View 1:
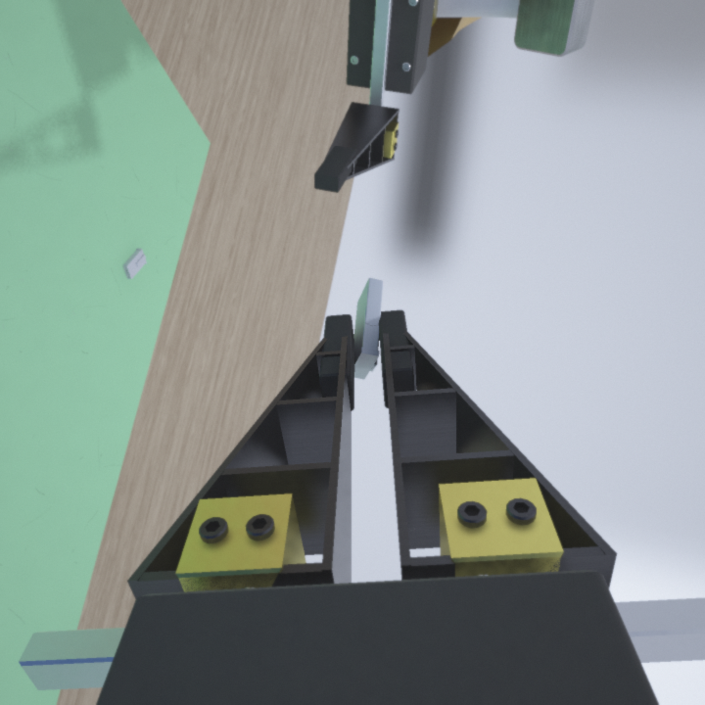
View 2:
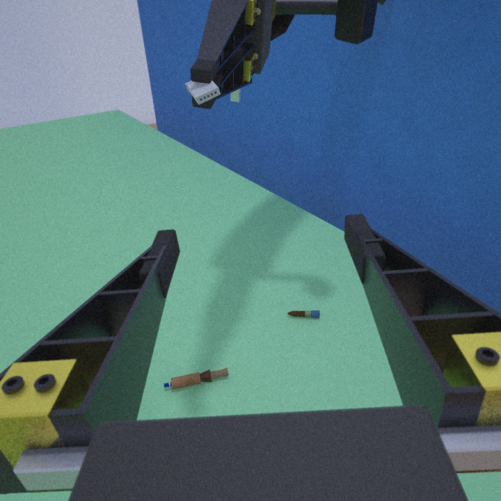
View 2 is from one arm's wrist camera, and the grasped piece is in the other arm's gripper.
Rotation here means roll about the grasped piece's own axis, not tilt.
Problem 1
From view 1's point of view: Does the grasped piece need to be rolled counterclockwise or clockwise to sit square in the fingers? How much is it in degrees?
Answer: counterclockwise, 19°
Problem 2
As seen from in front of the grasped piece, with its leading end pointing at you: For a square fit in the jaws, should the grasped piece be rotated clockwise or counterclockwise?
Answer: clockwise
